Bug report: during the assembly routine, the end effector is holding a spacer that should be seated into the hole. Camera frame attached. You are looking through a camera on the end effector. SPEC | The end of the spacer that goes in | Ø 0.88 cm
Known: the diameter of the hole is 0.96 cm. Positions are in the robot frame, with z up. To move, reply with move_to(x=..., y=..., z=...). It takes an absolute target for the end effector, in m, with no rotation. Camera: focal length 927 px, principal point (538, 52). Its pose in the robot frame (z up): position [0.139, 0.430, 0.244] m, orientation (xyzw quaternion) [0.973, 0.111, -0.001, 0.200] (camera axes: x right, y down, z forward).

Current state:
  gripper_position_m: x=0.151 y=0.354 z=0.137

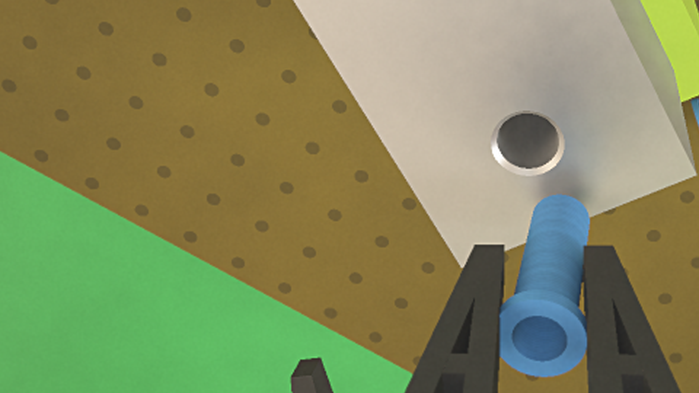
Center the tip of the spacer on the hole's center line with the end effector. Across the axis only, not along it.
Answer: move_to(x=0.144, y=0.363, z=0.137)
